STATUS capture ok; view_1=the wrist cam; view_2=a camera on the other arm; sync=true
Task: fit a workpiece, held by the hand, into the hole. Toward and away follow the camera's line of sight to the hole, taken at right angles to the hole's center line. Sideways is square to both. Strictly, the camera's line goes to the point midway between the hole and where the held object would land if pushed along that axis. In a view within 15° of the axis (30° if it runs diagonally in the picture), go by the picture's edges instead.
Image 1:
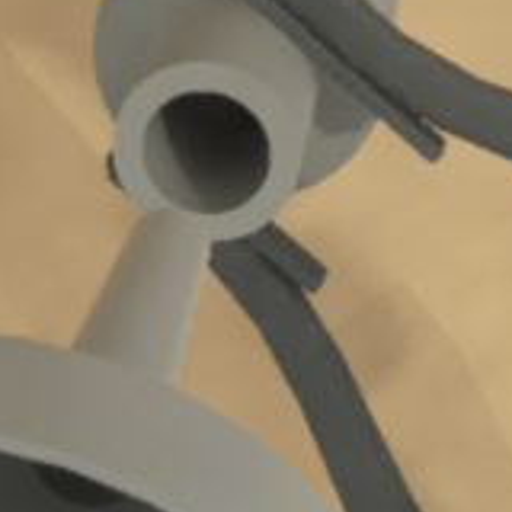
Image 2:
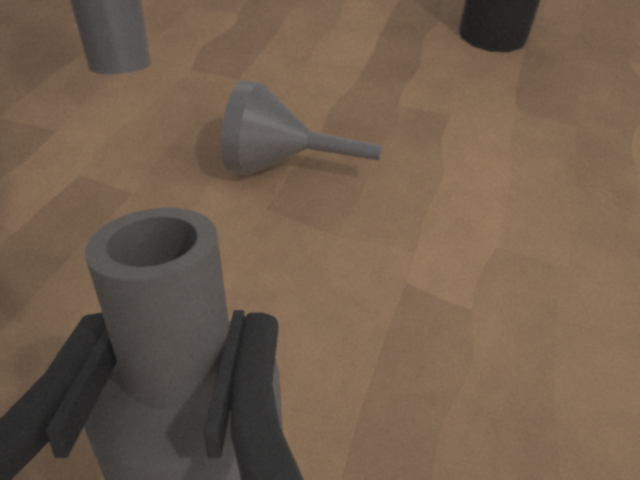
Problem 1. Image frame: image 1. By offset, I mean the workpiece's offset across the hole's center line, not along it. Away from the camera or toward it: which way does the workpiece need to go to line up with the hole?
away
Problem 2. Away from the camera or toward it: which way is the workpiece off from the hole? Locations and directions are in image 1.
toward
